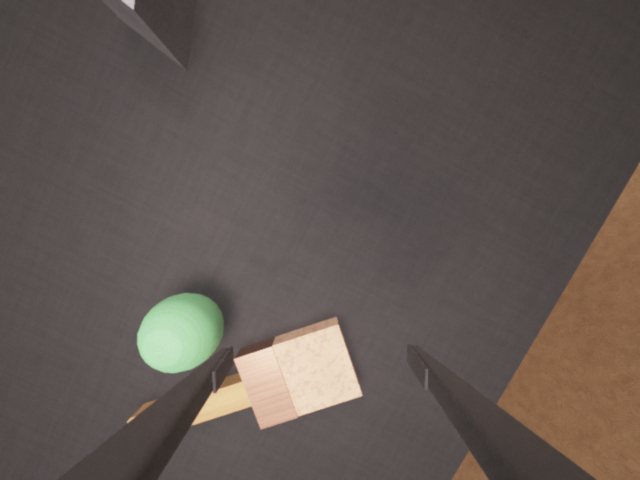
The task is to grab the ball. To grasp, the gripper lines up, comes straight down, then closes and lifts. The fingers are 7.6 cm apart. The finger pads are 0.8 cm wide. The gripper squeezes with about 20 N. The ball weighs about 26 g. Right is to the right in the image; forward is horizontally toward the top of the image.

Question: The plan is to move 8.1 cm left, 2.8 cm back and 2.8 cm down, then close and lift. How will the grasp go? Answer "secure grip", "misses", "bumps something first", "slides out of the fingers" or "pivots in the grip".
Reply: slides out of the fingers

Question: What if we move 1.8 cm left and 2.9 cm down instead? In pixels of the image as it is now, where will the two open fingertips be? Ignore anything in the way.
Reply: (221, 325) and (355, 323)

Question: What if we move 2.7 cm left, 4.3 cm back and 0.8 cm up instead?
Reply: (165, 464) and (347, 461)
